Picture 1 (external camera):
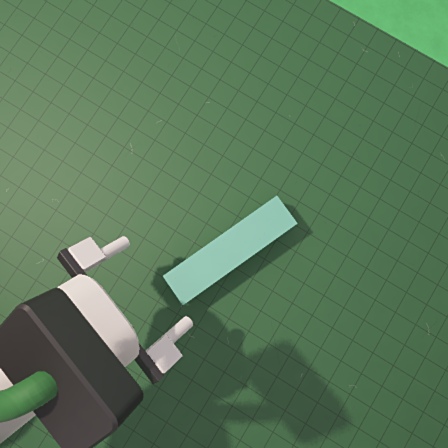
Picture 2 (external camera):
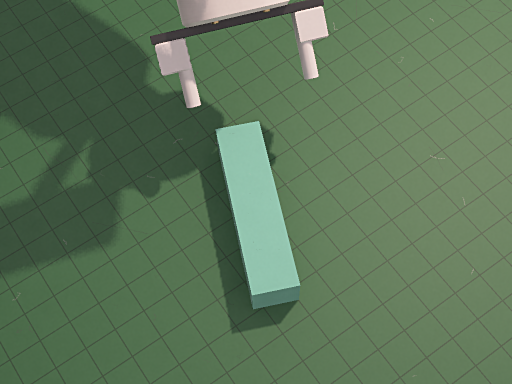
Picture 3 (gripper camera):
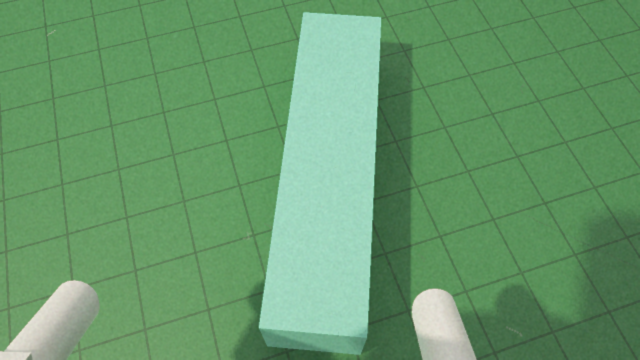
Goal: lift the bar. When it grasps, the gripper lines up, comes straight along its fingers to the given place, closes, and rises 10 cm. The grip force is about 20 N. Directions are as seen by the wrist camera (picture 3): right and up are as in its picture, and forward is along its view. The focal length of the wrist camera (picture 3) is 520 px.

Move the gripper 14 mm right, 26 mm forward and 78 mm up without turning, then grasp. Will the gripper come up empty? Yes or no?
Yes

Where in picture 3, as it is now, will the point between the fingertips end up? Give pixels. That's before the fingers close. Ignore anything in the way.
(315, 11)

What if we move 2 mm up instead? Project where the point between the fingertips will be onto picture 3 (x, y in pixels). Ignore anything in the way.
(255, 297)
